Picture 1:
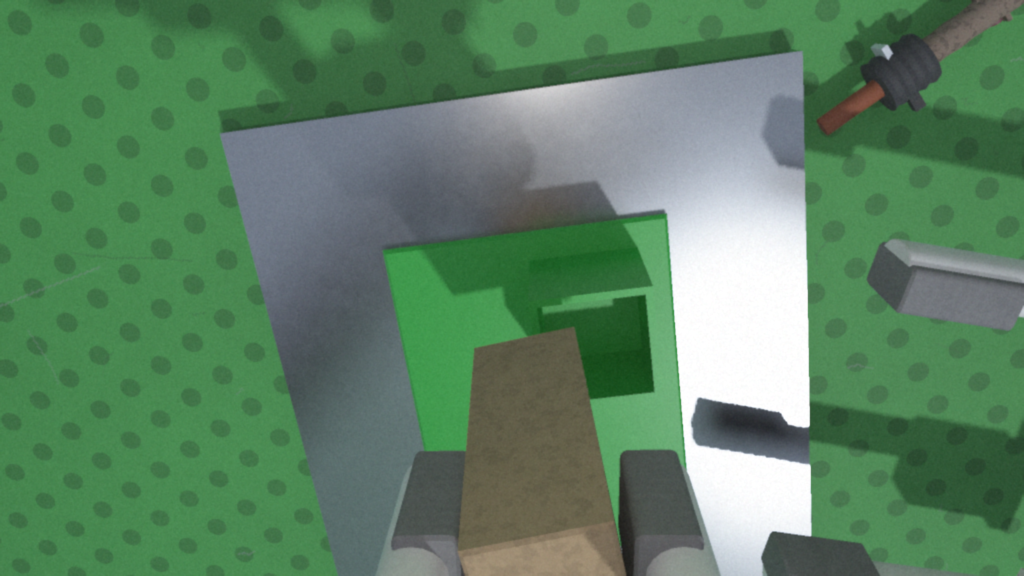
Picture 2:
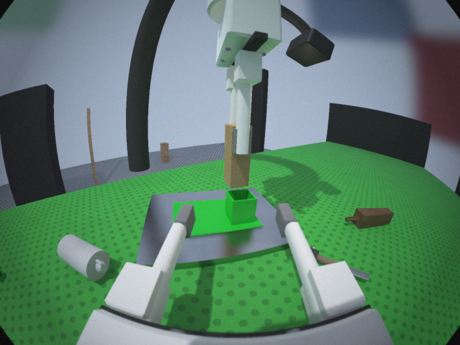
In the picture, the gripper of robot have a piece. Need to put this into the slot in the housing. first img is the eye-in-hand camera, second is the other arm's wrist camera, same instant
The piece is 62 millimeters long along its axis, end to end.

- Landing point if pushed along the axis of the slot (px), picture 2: (235, 189)
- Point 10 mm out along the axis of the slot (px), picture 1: (600, 371)
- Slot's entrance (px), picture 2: (241, 194)
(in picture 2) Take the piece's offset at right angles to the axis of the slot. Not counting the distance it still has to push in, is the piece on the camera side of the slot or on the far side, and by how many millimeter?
On the far side, 11.7 mm.
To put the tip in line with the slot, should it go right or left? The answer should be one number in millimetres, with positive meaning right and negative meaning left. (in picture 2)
6.2
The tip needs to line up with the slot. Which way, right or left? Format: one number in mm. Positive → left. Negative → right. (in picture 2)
-6.2
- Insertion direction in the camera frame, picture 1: [0.02, -0.35, 0.94]
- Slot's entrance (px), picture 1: (596, 350)
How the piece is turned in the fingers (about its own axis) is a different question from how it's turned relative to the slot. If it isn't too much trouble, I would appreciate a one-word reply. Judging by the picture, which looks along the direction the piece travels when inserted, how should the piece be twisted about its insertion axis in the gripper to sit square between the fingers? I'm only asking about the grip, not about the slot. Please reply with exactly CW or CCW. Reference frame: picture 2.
CW
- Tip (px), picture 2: (235, 183)
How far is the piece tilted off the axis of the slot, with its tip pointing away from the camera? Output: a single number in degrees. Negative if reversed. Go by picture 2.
3
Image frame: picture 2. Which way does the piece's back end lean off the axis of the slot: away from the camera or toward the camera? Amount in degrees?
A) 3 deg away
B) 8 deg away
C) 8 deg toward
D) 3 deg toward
D
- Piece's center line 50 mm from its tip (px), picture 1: (547, 542)
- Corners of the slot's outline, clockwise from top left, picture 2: (227, 191), (247, 189), (255, 198), (234, 200)
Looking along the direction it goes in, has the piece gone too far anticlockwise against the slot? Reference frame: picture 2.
Yes
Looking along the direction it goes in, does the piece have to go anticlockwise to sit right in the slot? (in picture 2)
No
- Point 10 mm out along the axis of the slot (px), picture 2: (241, 185)
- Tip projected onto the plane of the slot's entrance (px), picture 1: (534, 365)
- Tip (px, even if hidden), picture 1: (534, 380)
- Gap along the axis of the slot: 7.0 mm
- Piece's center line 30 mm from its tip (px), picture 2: (237, 156)
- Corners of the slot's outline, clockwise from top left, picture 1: (536, 307), (645, 294), (654, 392), (550, 404)
